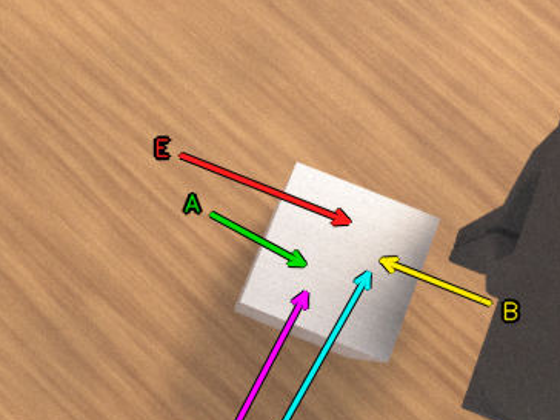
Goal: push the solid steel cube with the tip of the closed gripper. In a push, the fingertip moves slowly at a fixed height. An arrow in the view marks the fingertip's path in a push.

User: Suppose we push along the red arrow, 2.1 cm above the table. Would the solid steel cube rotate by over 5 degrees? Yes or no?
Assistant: Yes
